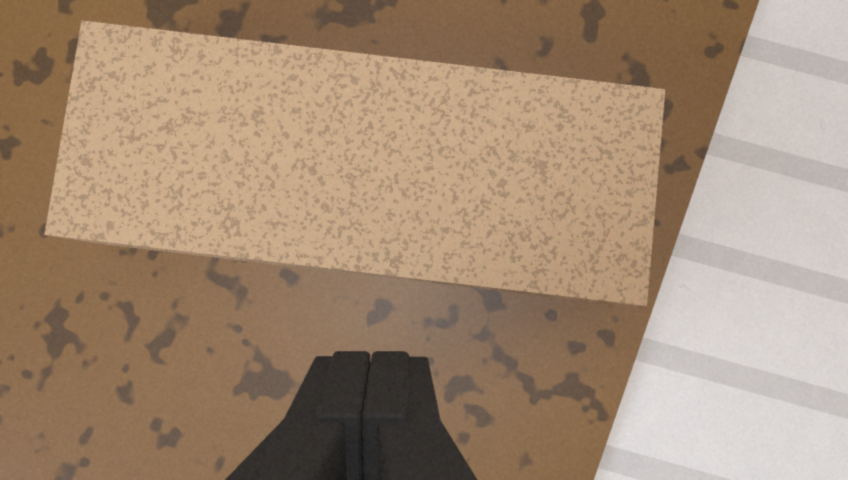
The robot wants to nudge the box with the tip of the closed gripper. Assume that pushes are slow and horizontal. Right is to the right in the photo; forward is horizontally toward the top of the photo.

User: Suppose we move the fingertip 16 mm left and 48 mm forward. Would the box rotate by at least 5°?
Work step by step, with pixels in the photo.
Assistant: The push goes from (371, 393) to (305, 180).
In the photo, it goes mostly up.
The center of mass is at (364, 171). Projected to the push's height, it's at (361, 166).
The push's line passes left of the center of mass.
Pushing up, left of the center of mass, turns it clockwise.
Answer: Yes.
